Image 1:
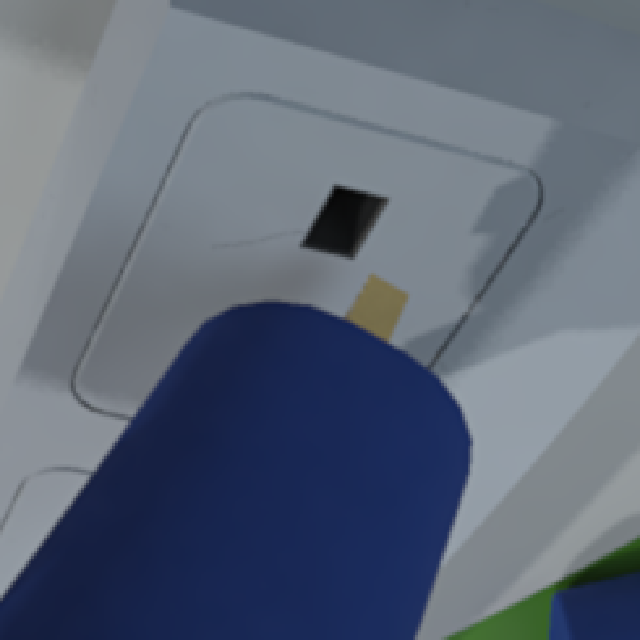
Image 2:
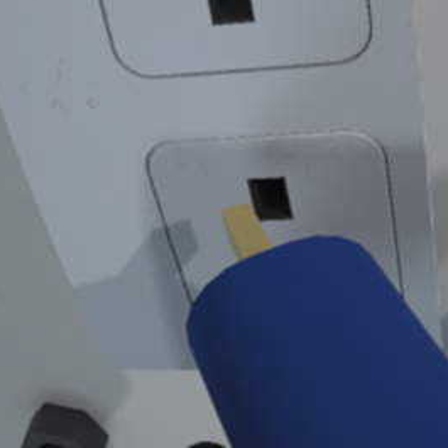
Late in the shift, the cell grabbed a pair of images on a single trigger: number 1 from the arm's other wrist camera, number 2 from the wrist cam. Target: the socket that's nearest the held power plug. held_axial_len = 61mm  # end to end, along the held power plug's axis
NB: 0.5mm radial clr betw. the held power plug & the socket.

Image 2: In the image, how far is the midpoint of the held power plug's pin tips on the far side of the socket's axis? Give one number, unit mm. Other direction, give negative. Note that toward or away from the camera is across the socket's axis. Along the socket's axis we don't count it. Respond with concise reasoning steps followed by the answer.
Image 2: tip at (252, 276), socket at (283, 254)
Image 1: tip at (325, 384), socket at (297, 302)
Let g be the gap along the axis, d the offset away from image 2's camera, and s the offset to the right in image 2
s ≈ -4.0 mm
In image 2 it looks 4.0 mm out along the axis: 0.68 g + 0.73 d + 0.02 s = 4.0
In image 1 it looks 8.3 mm out along the axis: 0.72 g - 0.47 d - 0.51 s = 8.3
Solving: g = 7.7 mm, d = -1.6 mm
Final answer: -1.6
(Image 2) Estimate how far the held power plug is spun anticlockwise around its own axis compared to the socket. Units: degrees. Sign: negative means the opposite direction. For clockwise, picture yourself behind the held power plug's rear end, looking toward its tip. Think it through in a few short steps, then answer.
Across its tip, its midline runs from (239, 280) to (264, 271)
Matched to the socket, that would run from (239, 281) to (264, 271)
So it's rolled about 0°
Final answer: 0
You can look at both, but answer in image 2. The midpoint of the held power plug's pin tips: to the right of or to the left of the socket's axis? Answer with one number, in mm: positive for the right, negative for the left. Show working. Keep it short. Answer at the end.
Tip at (252, 276), socket at (283, 254)
Gap along the axis ≈ 7.7 mm
Pushed straight in, it lands at (259, 242)
Its miss has a component of 25.7 px to the left
Scale that way ≈ 6.44 px/mm
Offset = 25.7 / 6.44 = 4.0 mm
Final answer: -4.0
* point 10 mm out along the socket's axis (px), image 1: (308, 378)
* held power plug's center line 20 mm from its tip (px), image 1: (257, 517)
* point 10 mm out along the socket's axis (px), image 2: (275, 300)
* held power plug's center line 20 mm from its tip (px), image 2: (302, 372)
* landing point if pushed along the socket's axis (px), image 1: (316, 327)
